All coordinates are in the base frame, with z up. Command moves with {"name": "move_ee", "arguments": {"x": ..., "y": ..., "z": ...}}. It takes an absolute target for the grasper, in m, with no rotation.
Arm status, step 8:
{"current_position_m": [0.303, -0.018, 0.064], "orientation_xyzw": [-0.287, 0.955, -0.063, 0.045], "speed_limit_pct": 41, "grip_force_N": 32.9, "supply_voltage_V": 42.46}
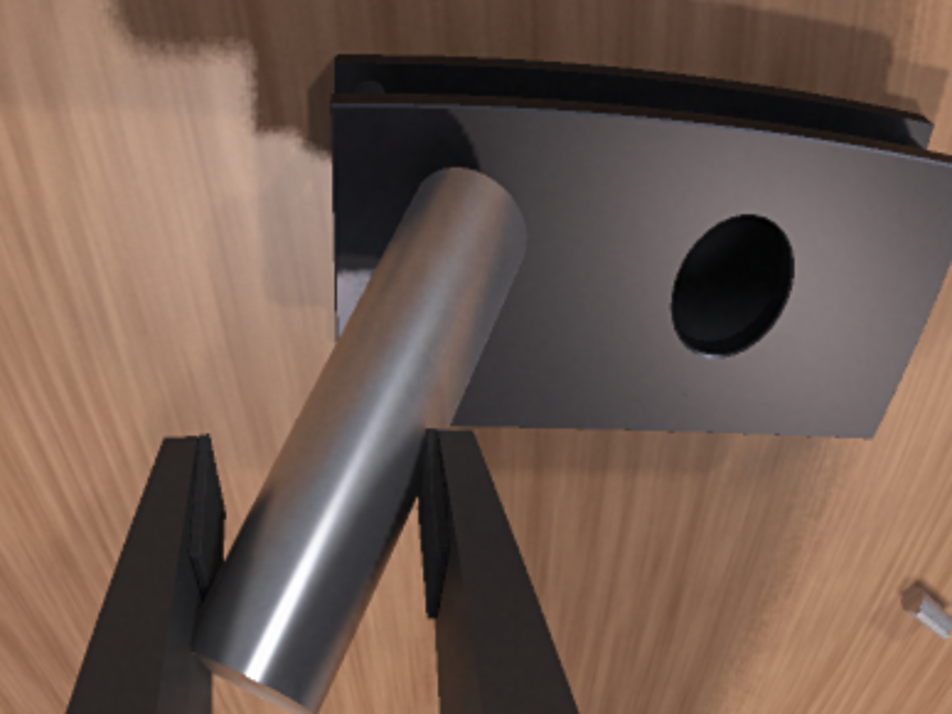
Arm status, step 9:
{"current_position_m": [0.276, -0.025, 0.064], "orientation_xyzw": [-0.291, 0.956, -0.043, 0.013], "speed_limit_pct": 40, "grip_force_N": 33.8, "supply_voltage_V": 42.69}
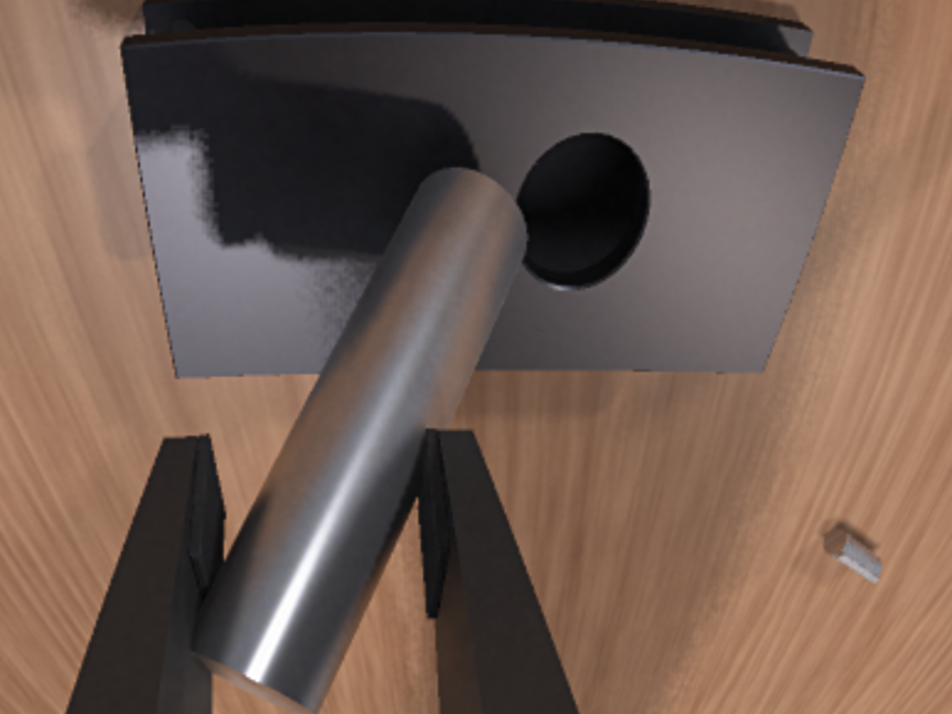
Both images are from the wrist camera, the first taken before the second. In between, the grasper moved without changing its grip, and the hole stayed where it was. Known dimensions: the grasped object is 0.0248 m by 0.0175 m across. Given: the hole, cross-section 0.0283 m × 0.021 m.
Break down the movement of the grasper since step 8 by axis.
[-0.027, -0.007, 0.000]

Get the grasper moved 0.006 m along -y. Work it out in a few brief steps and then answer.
Now at [0.276, -0.025, 0.064]
Move by [0.000, -0.006, 0.000]
x: 0.276 + 0.000 = 0.276
y: -0.025 - 0.006 = -0.031
z: 0.064 + 0.000 = 0.064
=> {"name": "move_ee", "arguments": {"x": 0.276, "y": -0.031, "z": 0.064}}

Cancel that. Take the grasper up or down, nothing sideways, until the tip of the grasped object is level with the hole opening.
{"name": "move_ee", "arguments": {"x": 0.276, "y": -0.025, "z": 0.058}}
